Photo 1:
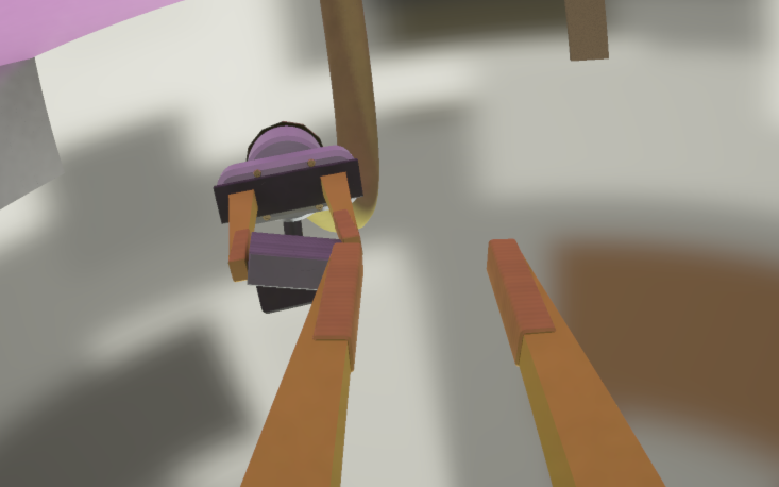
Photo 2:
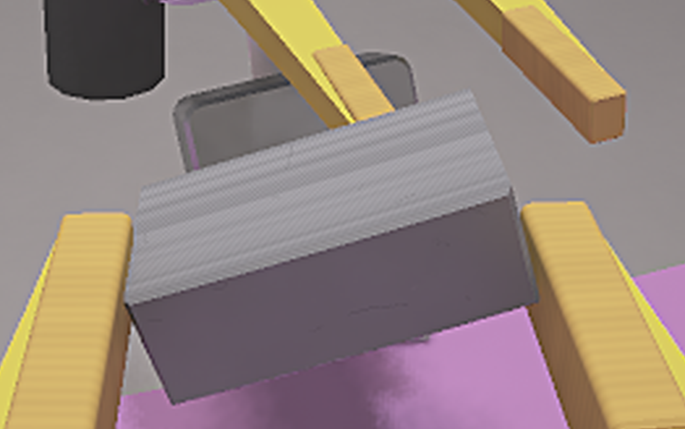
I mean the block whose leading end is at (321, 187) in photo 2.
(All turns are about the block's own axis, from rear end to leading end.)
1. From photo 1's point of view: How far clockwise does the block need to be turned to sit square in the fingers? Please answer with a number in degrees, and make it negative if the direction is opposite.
-17
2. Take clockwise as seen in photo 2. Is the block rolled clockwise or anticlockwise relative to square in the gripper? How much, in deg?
17° anticlockwise
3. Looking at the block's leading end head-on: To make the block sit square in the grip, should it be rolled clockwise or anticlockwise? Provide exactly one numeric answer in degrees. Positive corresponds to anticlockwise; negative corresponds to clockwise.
17
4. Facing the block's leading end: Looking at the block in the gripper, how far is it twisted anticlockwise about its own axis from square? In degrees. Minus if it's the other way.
-17
